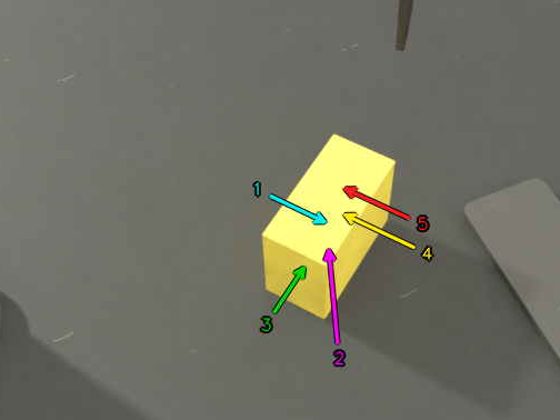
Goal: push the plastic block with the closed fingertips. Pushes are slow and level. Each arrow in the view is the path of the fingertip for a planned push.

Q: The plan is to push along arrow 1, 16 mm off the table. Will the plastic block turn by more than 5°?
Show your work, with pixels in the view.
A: The push goes from (271, 196) to (324, 221).
In the view, it goes mostly right.
The center of mass is at (329, 226). Projected to the push's height, it's at (328, 240).
The push's line passes above the center of mass.
Pushing right, above the center of mass, turns it clockwise.
Answer: Yes
